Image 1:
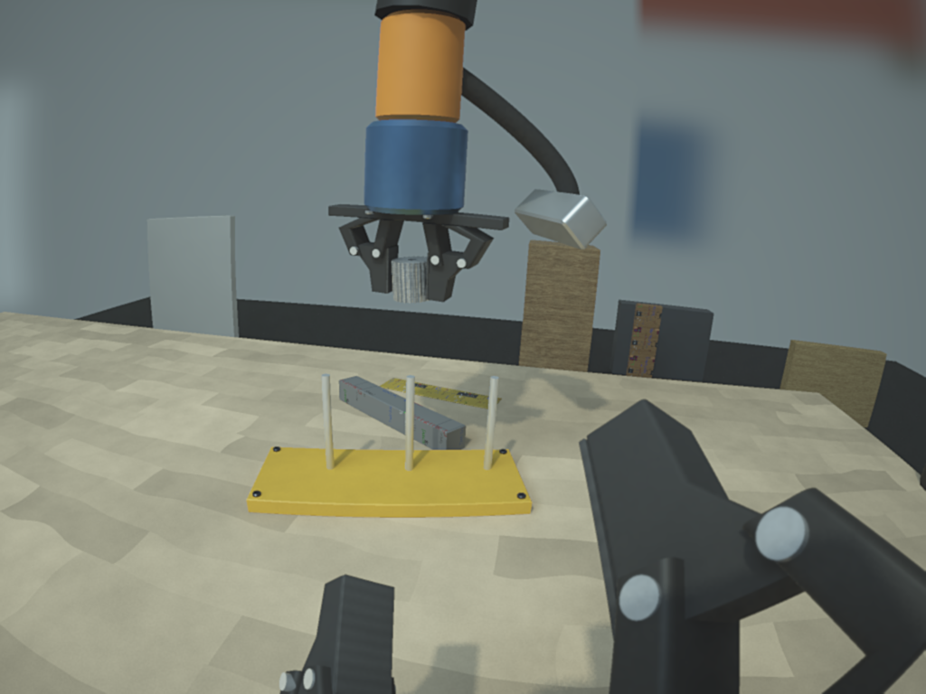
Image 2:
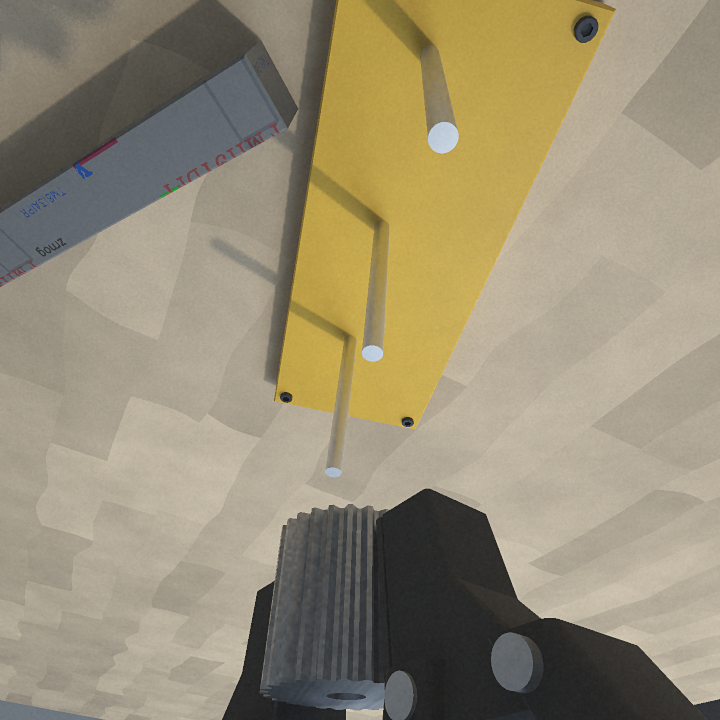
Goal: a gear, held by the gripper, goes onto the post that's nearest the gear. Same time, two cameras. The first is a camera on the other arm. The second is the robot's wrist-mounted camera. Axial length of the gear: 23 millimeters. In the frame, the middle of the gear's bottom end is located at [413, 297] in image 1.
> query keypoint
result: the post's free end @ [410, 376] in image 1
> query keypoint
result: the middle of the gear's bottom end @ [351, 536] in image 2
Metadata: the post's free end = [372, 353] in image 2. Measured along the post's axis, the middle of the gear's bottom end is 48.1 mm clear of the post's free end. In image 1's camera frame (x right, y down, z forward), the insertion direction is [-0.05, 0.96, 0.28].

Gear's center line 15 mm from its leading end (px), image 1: [412, 272]
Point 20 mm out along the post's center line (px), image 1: [411, 344]
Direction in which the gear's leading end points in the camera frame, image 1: [0.01, 0.94, 0.34]
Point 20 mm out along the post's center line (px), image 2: [367, 415]
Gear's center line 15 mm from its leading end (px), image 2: [348, 635]
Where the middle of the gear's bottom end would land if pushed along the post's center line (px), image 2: [367, 350]
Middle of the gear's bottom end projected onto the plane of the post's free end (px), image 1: [411, 375]
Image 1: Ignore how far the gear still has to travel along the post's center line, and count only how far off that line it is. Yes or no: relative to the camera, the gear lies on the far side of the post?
Yes
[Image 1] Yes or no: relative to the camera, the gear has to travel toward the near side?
Yes
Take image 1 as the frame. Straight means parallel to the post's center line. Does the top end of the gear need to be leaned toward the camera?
No
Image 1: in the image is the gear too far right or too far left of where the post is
too far right
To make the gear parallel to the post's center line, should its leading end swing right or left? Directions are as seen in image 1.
Left
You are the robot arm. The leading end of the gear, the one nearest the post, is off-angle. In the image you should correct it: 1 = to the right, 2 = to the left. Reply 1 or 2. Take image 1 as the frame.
2
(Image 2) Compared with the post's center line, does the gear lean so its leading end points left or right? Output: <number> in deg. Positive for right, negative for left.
-3
